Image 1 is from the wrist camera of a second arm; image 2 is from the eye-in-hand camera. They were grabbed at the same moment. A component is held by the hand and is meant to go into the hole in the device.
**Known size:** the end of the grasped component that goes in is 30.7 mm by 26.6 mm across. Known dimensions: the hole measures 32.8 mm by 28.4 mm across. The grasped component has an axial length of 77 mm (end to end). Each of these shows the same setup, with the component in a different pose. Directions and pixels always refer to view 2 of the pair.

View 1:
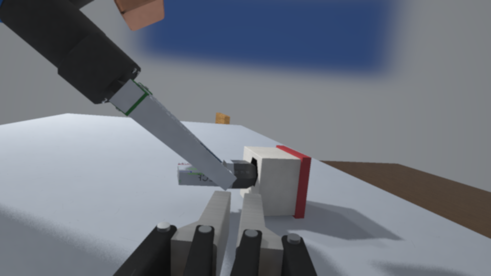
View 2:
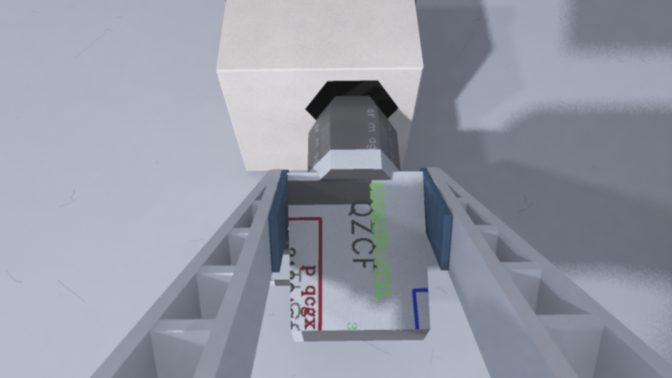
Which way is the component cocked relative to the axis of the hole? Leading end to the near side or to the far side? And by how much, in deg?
0°

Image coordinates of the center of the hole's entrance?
(351, 108)

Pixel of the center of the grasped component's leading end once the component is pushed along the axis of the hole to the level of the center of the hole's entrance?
(352, 114)

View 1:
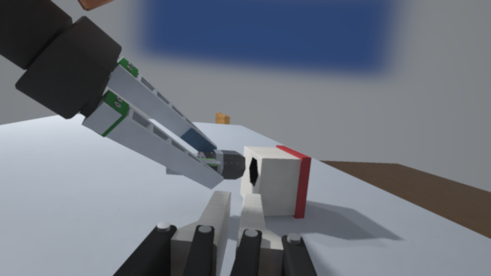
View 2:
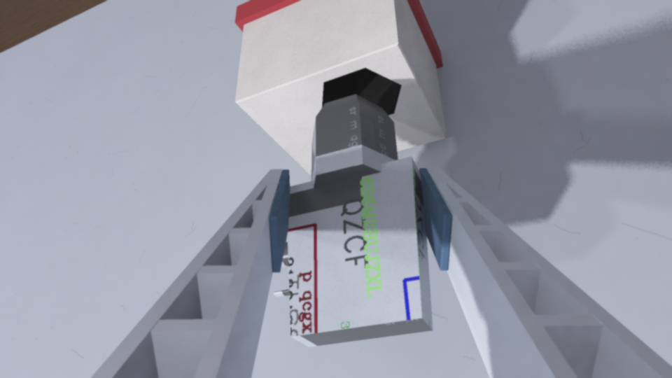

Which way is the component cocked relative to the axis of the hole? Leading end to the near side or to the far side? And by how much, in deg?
Far side, 2°

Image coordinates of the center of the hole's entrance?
(360, 98)

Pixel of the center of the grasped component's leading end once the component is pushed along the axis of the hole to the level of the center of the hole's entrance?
(349, 90)

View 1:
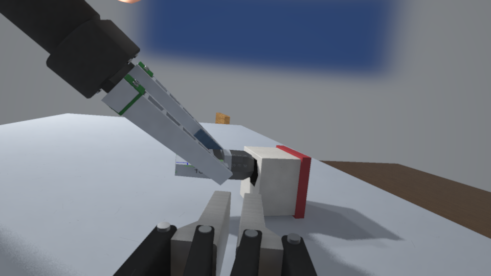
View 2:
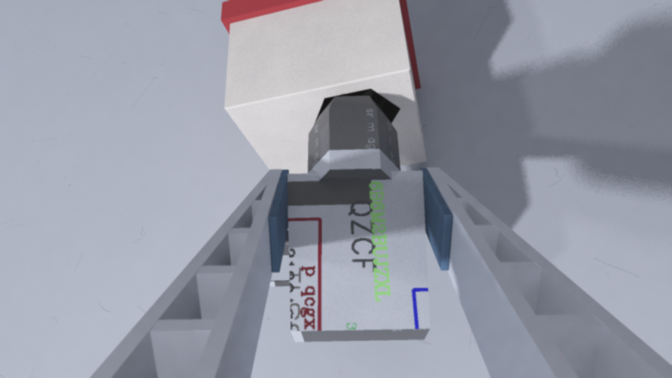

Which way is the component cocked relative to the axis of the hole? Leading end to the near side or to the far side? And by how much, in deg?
Far side, 1°

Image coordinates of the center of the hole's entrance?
(356, 117)

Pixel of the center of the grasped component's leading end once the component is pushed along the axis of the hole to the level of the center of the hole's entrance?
(351, 107)

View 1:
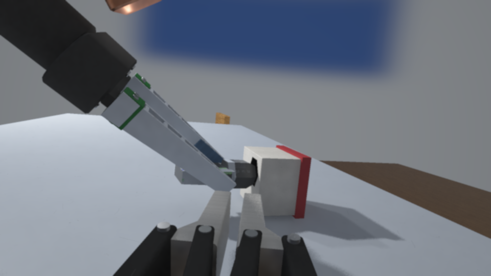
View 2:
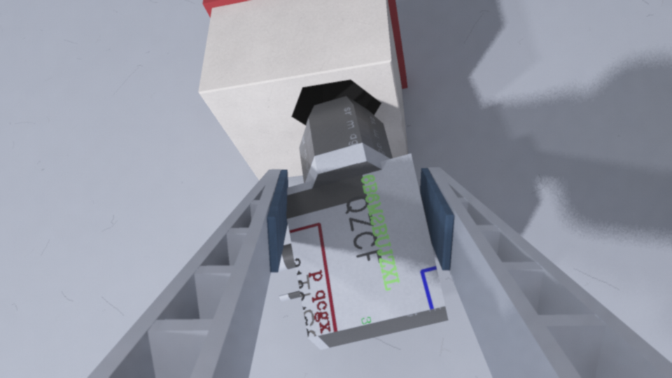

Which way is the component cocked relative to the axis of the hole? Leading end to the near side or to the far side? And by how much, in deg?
Far side, 4°

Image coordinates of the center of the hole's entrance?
(335, 109)

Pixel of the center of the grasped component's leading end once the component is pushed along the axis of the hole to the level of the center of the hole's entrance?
(337, 115)
